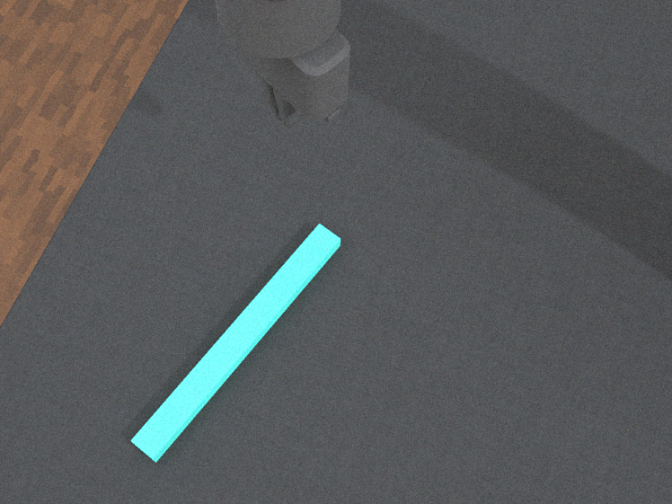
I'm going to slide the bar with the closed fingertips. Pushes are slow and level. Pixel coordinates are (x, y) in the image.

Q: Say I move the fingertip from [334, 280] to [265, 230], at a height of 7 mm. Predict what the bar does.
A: It slides, and turns counterclockwise by about 25° (seen from above).
